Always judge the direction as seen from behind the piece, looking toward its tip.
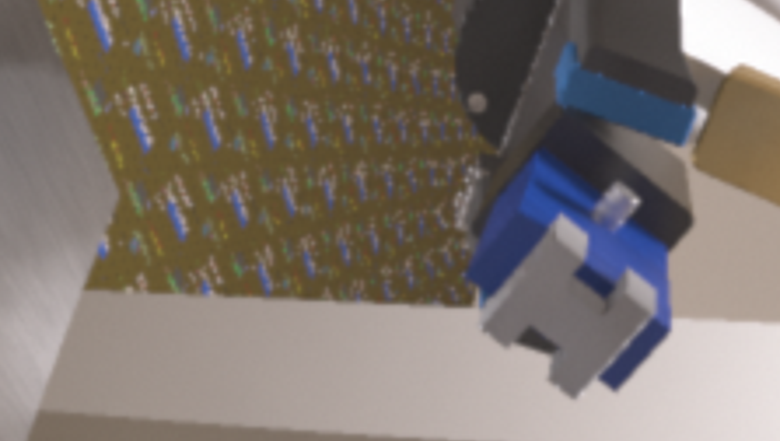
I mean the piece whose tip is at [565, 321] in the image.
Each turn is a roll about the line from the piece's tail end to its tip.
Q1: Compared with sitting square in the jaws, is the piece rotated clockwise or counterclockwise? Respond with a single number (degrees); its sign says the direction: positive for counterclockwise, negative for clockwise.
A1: 18

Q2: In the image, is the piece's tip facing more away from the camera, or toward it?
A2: Toward
